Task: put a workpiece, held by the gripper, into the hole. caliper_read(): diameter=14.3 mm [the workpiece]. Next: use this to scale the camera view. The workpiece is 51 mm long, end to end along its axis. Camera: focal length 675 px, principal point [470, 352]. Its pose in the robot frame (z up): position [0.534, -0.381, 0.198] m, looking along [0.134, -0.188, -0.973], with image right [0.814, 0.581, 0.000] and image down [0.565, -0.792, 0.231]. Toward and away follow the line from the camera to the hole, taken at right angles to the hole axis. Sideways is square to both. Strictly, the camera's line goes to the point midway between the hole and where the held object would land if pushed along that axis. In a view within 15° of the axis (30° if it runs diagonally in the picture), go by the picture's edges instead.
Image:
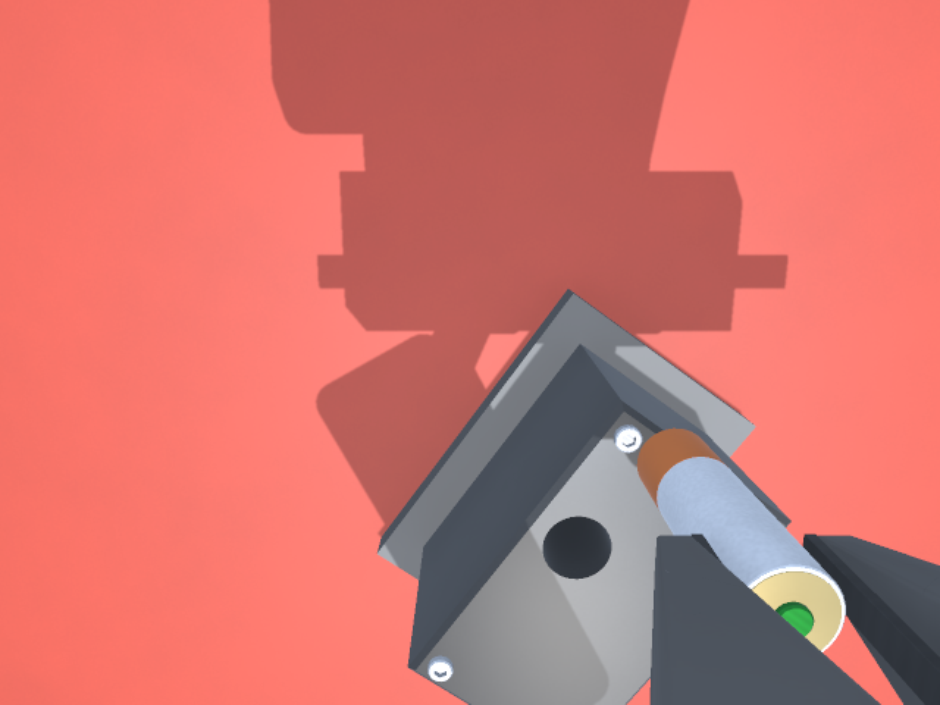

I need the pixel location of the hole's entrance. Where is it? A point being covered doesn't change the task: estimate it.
[577, 548]
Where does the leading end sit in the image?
[672, 462]
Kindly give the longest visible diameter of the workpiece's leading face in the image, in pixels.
73 px
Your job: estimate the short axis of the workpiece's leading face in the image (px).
66 px
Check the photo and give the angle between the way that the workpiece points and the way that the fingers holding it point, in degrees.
0.0°
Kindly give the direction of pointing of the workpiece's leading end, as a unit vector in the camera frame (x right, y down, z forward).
[0.00, -0.23, 0.97]
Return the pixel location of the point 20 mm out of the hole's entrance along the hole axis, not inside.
[593, 602]
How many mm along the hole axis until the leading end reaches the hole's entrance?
8.1 mm
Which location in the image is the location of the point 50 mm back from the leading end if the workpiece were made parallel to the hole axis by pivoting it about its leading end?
[790, 618]
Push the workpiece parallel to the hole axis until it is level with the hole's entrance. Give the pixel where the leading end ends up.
[661, 446]
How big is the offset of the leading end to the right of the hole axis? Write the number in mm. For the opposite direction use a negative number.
+25.4
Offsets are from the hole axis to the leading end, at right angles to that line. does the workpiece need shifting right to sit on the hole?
no
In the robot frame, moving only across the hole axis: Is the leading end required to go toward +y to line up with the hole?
No
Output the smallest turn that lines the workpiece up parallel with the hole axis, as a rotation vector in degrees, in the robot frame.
[0, 0, 0]
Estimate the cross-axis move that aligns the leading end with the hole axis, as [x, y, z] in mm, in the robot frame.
[-0.1, -28.7, 0.0]
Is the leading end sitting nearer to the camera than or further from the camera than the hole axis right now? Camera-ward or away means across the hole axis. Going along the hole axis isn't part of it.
Nearer
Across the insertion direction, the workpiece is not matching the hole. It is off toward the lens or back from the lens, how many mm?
Toward the lens, 13.4 mm.
